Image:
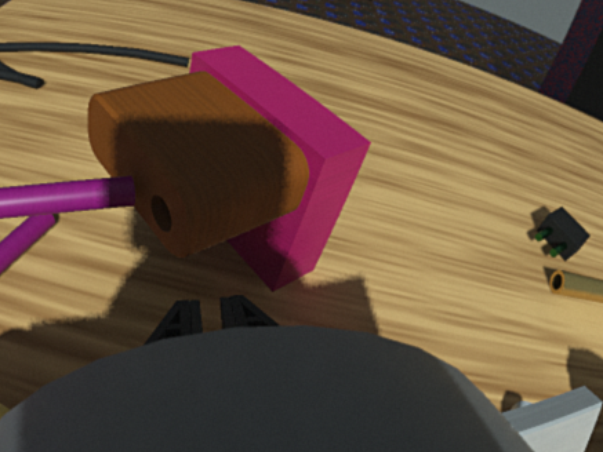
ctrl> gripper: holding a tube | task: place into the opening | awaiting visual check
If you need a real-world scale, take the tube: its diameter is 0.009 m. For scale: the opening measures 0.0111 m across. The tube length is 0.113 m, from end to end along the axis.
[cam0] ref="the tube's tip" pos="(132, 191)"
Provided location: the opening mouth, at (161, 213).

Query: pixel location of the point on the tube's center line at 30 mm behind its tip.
(28, 200)
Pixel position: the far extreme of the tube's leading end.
(130, 193)
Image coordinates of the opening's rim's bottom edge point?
(167, 232)
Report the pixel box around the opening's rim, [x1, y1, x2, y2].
[151, 194, 171, 232]
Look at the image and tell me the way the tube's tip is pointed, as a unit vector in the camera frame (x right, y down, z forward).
[0.96, -0.10, 0.26]
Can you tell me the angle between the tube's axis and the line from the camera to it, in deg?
81°
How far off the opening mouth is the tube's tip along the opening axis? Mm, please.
3 mm
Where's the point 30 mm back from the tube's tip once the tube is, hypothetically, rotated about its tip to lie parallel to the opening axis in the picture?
(35, 223)
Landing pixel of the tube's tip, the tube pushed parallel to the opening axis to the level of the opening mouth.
(140, 188)
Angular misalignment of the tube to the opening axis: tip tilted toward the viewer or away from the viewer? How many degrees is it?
toward, 13°
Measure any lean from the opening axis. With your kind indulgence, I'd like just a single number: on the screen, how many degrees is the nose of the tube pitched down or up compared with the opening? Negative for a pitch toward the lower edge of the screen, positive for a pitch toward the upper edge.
-14°
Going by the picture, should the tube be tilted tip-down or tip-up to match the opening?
tip-up
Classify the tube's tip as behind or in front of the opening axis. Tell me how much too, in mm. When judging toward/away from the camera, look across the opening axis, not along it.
behind, 8 mm
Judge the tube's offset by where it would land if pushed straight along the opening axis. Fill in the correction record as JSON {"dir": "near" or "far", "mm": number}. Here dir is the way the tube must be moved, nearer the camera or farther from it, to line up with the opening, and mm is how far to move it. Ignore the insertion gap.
{"dir": "near", "mm": 8}
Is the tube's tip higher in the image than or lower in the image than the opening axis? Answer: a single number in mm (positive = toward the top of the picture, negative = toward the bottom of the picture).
9
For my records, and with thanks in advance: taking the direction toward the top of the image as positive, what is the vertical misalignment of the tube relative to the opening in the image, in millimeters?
+9 mm
